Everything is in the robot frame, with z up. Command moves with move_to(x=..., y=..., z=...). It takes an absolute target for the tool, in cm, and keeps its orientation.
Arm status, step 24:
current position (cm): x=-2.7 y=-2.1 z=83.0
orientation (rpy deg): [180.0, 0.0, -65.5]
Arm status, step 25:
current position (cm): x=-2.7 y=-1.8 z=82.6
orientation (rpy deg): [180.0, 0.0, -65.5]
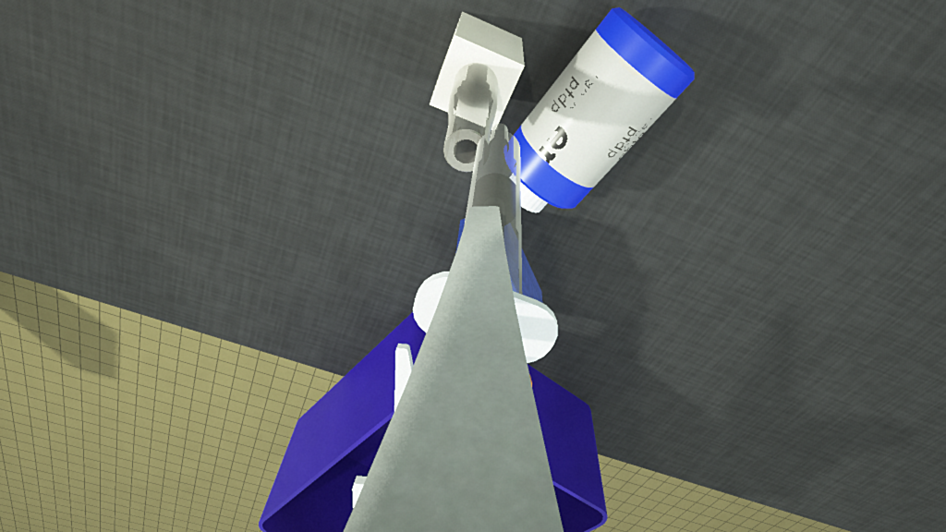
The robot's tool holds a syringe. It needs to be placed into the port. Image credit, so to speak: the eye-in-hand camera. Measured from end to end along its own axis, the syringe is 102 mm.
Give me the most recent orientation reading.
[180.0, 0.0, -65.5]
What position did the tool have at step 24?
x=-2.7 y=-2.1 z=83.0
